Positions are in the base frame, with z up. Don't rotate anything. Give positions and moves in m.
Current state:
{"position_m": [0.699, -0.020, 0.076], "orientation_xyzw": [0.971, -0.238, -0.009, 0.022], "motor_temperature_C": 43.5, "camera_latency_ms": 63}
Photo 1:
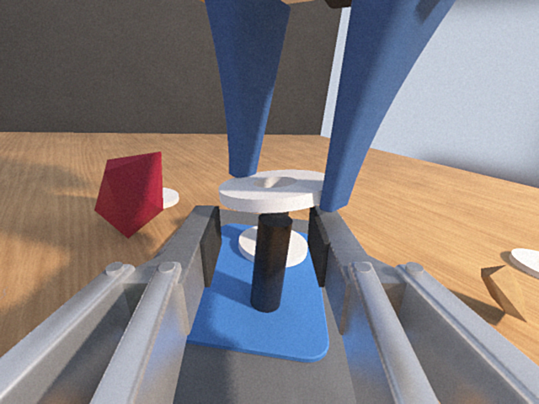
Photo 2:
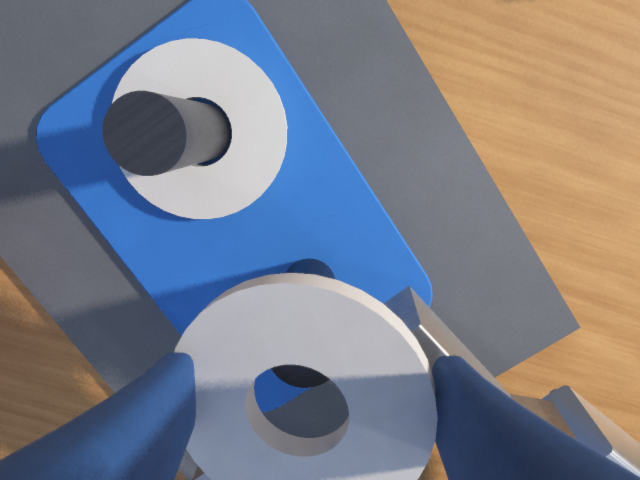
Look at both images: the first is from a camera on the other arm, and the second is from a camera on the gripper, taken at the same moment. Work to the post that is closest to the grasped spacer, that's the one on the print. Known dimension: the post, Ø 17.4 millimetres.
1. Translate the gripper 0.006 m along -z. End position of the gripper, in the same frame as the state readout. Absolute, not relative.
[0.699, -0.020, 0.070]

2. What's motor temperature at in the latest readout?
43.5 C
